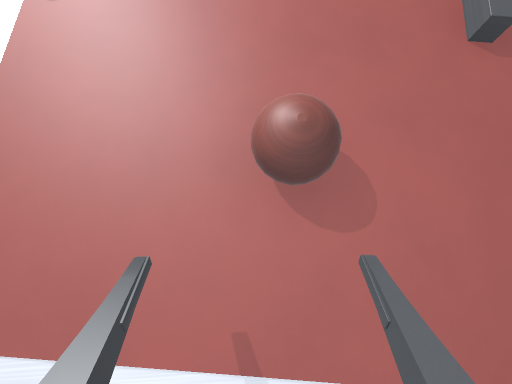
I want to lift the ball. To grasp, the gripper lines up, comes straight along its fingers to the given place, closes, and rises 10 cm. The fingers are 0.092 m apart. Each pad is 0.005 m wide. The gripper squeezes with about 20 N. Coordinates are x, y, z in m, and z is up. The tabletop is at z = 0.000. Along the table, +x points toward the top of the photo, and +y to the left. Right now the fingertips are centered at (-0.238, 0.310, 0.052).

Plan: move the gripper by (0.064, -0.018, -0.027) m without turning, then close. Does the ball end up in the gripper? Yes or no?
Yes

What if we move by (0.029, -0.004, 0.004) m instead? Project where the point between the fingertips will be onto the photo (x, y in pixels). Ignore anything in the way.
(265, 194)

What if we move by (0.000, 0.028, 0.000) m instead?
(191, 259)

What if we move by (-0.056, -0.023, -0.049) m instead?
(295, 363)

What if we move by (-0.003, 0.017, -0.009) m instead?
(219, 266)

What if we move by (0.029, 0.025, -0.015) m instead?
(208, 202)

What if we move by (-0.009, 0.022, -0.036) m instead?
(216, 277)

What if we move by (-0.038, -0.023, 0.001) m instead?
(312, 355)
